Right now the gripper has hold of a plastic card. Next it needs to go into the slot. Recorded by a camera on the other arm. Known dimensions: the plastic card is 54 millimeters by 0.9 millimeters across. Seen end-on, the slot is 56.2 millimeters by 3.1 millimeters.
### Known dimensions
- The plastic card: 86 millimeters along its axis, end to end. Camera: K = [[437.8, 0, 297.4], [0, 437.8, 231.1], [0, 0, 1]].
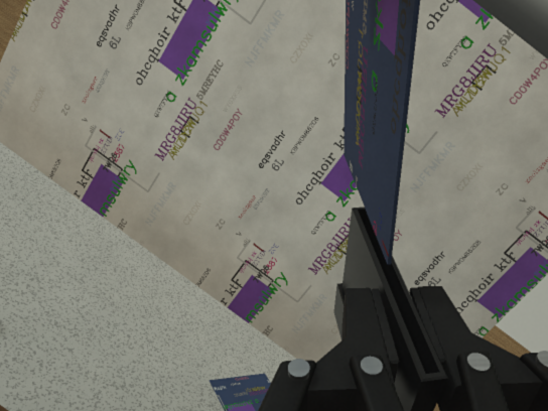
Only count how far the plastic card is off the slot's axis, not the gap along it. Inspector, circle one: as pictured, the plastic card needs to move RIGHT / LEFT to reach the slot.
Right
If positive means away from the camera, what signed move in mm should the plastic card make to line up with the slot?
-22 mm
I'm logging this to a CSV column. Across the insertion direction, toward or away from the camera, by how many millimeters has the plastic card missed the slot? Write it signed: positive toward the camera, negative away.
-22
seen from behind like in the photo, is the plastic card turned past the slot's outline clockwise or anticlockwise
clockwise
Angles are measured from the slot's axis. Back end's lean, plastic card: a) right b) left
b
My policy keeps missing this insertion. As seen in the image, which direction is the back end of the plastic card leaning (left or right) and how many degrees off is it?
Left, 4 degrees
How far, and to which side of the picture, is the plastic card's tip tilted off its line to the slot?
4° to the right
